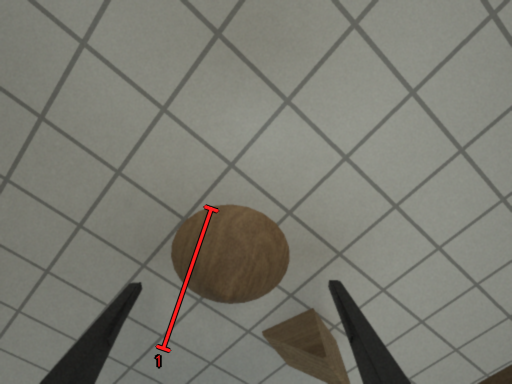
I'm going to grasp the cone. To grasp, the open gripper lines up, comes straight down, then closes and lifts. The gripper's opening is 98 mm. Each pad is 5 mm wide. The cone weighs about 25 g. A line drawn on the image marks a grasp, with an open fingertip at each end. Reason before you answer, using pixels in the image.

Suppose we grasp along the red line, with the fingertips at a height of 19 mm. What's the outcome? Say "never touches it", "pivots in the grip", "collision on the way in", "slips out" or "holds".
Open fingertips: [163, 348] and [211, 208]
Way in: clear.
Between the pads: nothing. They close 3 mm short of it.
Answer: never touches it
